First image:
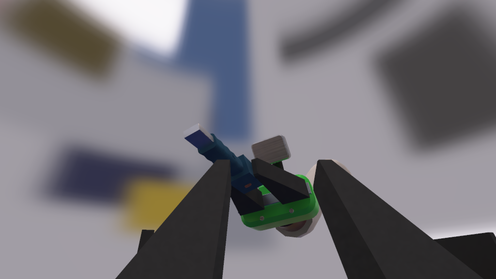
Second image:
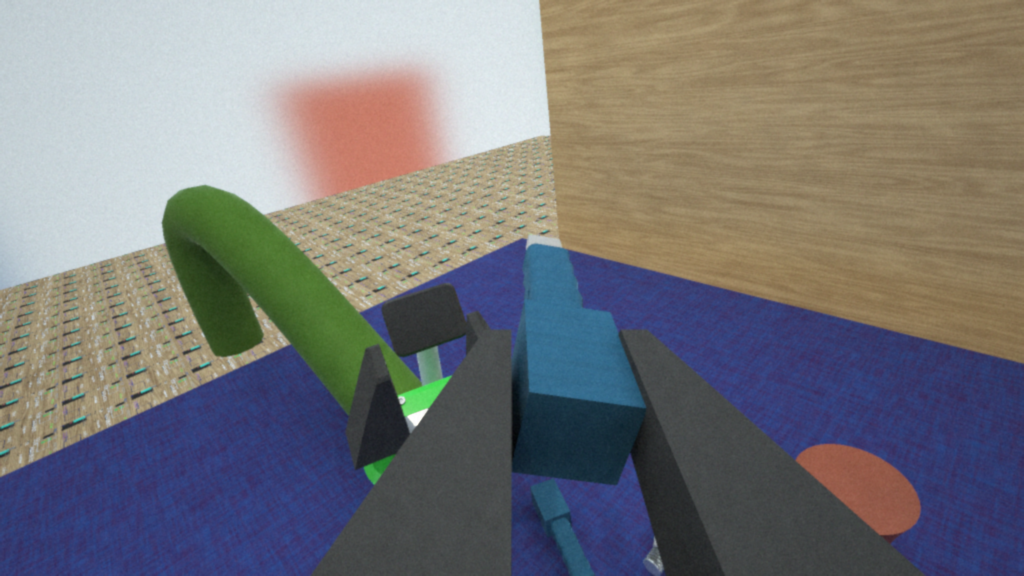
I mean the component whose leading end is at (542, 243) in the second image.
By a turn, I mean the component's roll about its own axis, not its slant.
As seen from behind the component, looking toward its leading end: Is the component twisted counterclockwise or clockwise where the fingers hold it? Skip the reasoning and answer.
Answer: clockwise
